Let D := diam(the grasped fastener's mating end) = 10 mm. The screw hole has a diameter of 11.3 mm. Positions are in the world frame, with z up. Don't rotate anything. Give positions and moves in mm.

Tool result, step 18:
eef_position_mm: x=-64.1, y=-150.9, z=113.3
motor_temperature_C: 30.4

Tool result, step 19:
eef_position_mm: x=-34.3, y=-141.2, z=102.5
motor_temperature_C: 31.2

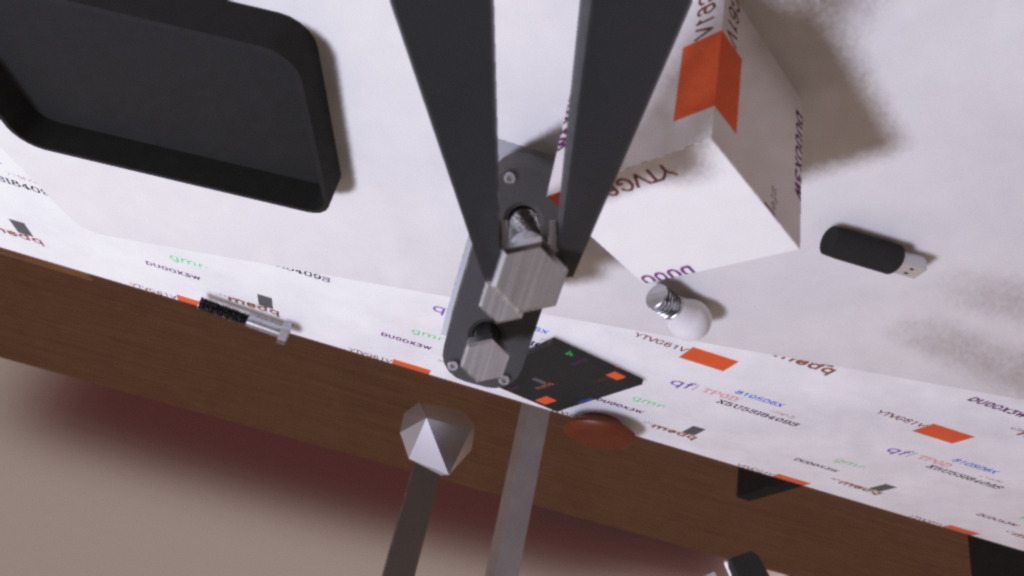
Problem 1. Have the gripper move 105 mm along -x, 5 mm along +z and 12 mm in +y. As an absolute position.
x=-139.3, y=-129.2, z=107.5
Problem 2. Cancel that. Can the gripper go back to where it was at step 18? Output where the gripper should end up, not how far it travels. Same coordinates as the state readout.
x=-64.1, y=-150.9, z=113.3
